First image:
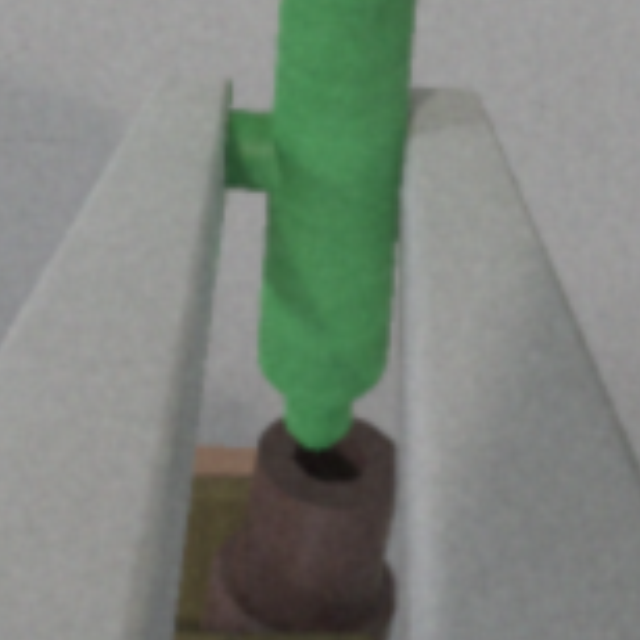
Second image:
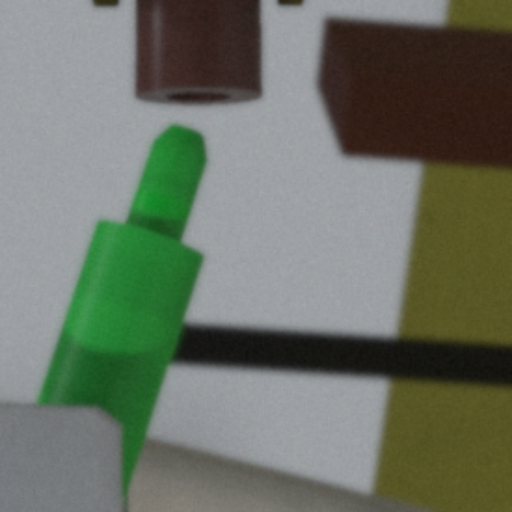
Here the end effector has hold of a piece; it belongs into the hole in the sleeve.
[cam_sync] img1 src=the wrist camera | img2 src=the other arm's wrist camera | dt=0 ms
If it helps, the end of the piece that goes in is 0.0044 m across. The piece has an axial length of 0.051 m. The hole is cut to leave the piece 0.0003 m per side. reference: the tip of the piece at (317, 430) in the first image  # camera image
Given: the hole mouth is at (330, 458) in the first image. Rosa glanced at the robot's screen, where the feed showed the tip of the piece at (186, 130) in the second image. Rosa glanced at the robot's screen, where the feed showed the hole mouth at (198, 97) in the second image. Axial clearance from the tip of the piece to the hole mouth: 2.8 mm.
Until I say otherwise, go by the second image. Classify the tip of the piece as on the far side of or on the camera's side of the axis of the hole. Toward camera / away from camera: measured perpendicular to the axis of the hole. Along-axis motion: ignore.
camera's side

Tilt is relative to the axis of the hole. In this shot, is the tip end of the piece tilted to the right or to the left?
It's tilted to the right.

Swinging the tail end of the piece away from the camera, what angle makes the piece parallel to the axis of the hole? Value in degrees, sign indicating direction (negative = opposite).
7

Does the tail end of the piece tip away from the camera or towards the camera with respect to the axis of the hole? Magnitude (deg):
towards, 7°
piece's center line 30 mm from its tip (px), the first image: (339, 122)
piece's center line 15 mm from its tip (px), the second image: (122, 324)
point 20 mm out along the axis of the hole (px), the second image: (199, 364)
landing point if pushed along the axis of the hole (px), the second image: (186, 94)
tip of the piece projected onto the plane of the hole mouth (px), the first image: (310, 464)

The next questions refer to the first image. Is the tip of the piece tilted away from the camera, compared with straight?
Yes

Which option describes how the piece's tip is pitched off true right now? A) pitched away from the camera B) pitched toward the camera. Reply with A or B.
A
